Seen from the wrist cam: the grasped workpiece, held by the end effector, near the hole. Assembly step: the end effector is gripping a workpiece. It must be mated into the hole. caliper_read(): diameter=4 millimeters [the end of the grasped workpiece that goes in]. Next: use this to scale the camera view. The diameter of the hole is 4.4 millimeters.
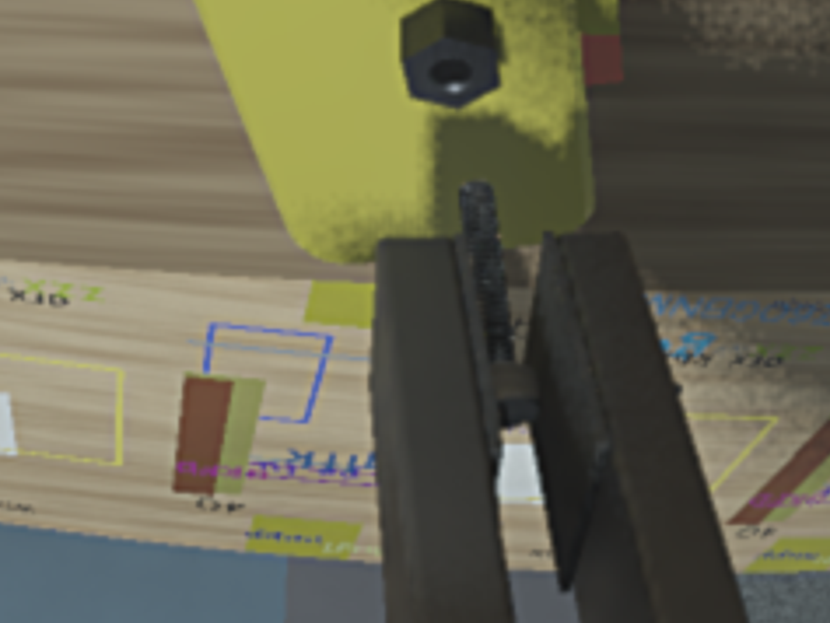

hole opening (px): (451, 75)
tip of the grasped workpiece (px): (475, 190)
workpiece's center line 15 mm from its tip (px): (490, 306)
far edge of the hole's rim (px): (452, 88)
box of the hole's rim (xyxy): [431, 60, 472, 88]
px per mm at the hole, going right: 9.4
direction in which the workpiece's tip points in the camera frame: [0.00, -0.70, 0.71]

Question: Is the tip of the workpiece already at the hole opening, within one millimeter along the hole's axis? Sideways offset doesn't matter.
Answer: no
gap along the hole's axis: 7.7 mm
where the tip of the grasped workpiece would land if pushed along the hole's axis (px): (472, 135)
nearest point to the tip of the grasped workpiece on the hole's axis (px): (454, 130)
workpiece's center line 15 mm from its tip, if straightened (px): (481, 308)

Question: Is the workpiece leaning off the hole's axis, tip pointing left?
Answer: yes

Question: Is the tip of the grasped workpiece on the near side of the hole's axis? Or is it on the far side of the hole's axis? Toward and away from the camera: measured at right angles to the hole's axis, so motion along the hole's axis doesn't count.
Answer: far side

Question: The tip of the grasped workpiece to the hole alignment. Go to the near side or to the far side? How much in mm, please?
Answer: near side, 10.3 mm
